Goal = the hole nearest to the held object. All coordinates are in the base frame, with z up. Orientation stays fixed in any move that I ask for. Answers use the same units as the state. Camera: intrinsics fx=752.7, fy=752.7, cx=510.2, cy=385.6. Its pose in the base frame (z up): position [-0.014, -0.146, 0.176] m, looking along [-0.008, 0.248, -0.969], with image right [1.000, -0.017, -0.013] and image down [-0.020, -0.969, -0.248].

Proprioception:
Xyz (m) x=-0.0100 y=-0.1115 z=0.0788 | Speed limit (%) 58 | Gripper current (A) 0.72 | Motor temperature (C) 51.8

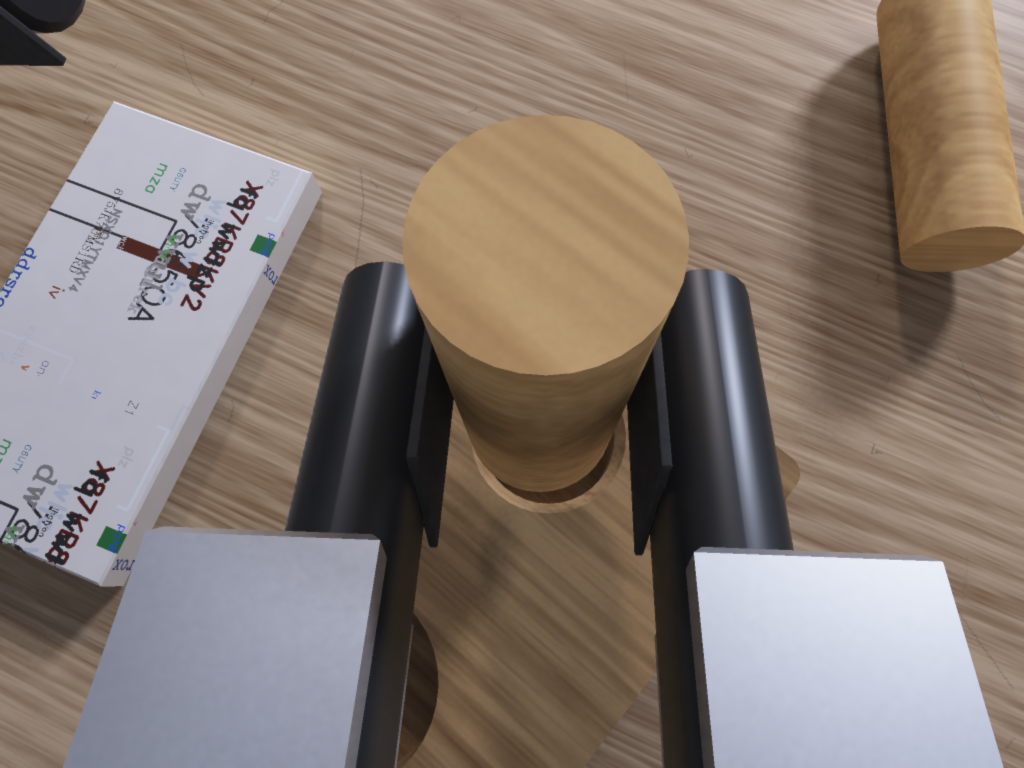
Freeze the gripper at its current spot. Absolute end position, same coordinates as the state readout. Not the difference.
x=-0.0100 y=-0.1115 z=0.0788

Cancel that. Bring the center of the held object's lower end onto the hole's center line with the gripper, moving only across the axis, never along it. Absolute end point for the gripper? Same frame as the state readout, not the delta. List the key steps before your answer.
Now at x=-0.0100 y=-0.1115 z=0.0788
Move by x=0.0021 y=0.0000 z=0.0000
x: -0.0100 + 0.0021 = -0.0079
y: -0.1115 + 0.0000 = -0.1115
z: 0.0788 + 0.0000 = 0.0788
Answer: x=-0.0079 y=-0.1115 z=0.0788
